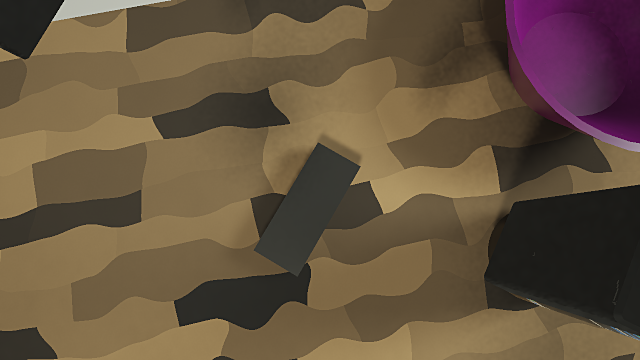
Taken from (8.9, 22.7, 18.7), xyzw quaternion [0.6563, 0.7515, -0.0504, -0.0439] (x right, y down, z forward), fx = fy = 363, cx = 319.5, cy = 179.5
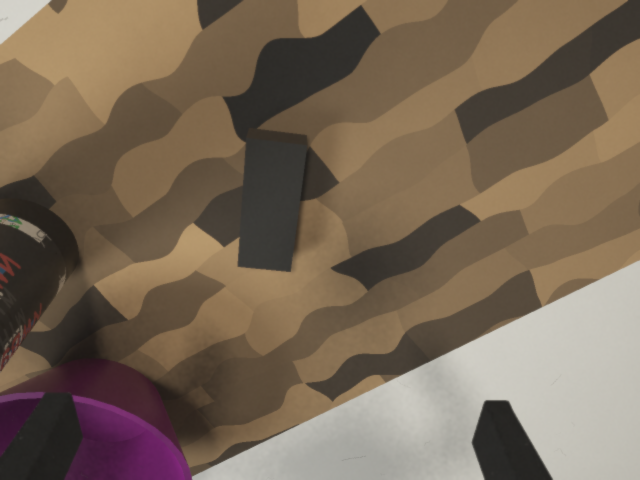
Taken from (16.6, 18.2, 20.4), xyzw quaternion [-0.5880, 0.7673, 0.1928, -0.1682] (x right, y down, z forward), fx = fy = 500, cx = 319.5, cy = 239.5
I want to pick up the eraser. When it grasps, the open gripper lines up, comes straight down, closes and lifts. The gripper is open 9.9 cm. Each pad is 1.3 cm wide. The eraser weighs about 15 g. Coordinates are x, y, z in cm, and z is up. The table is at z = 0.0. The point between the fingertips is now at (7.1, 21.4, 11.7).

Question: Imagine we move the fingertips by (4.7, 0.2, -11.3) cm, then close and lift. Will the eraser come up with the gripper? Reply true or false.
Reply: false

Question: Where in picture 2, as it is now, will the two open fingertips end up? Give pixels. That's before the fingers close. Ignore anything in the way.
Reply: (126, 108) and (375, 120)

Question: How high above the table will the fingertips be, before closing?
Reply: 0.5 cm

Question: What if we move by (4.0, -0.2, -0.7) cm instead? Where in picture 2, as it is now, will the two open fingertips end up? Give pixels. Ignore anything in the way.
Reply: (10, 262) and (458, 276)
